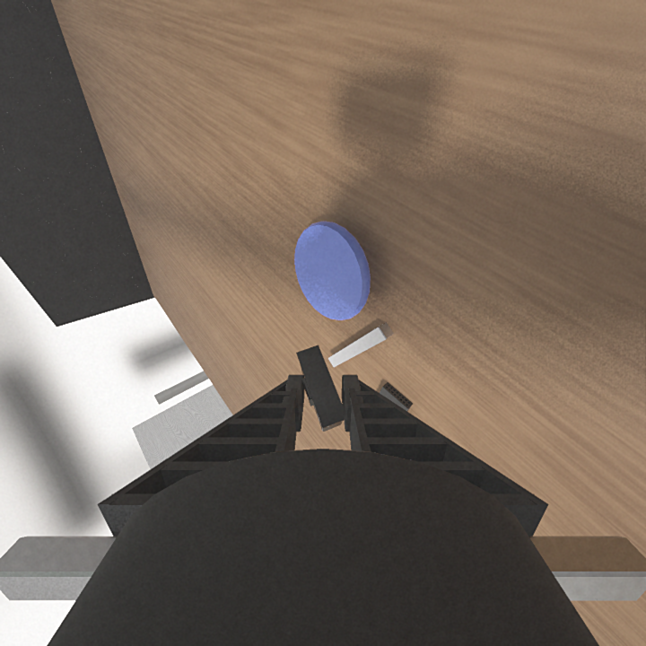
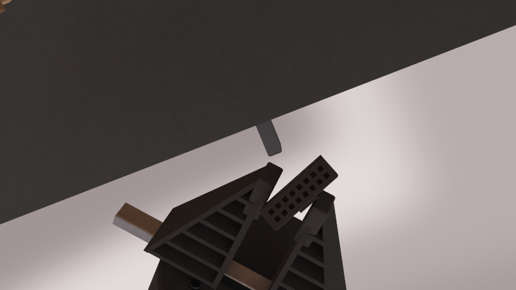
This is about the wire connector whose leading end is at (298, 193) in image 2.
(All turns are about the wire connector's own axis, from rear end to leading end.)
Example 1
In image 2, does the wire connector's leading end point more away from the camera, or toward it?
Toward

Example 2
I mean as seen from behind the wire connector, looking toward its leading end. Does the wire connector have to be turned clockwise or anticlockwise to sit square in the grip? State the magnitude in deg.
20.6° clockwise

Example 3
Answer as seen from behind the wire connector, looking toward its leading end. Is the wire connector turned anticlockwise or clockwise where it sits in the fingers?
Anticlockwise

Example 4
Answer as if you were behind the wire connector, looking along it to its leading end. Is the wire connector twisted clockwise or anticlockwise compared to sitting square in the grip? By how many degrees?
20.6° anticlockwise
